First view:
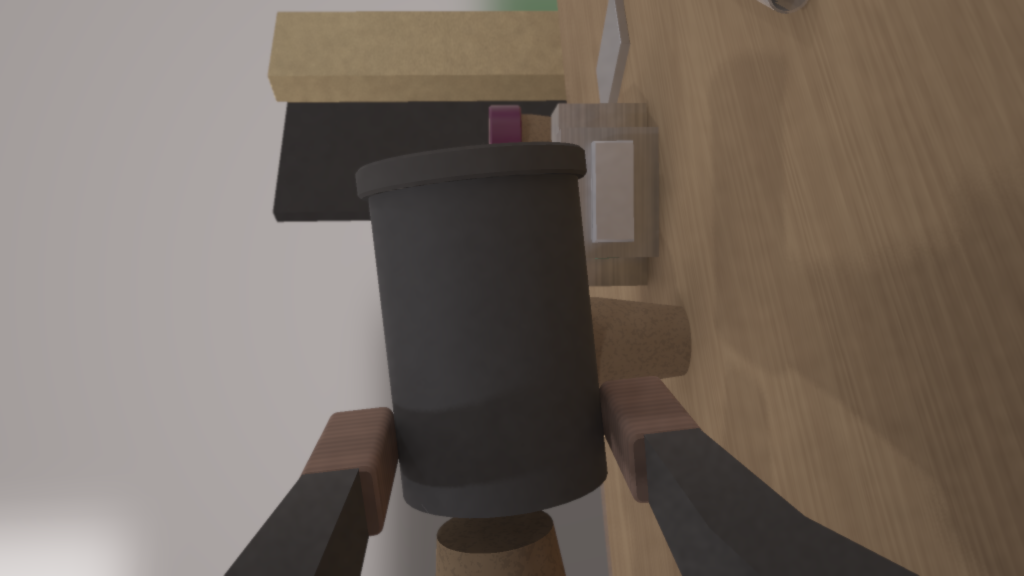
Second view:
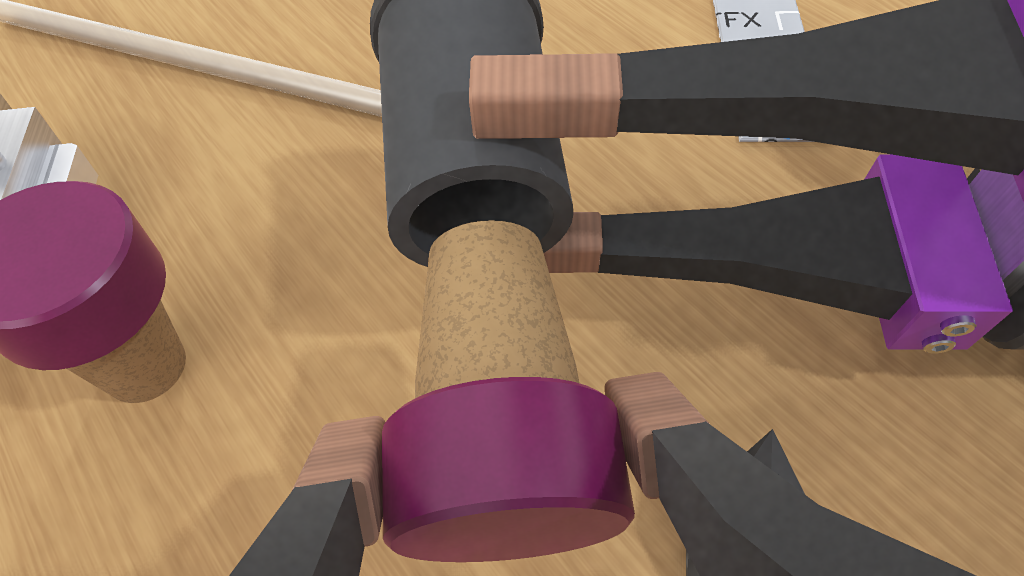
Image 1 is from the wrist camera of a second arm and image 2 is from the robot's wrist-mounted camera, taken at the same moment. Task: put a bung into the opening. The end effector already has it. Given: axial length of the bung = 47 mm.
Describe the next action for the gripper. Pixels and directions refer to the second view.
Move the bung 2.5 mm further from the camera. Then slide it straight in.
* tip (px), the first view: (495, 527)
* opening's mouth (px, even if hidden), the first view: (505, 479)
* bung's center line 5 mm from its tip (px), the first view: (498, 557)
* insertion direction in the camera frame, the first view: [-0.11, -0.99, -0.06]
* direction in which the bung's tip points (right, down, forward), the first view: [-0.10, -0.99, -0.09]
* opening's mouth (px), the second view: (481, 224)
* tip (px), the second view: (485, 252)
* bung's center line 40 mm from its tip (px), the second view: (506, 488)
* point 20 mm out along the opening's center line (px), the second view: (494, 325)
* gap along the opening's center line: 7.5 mm
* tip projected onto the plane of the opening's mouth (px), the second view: (480, 216)
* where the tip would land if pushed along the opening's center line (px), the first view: (489, 481)
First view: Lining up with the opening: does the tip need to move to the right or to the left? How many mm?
right, 2.5 mm
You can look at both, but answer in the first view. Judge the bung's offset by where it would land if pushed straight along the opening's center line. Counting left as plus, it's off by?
2.5 mm
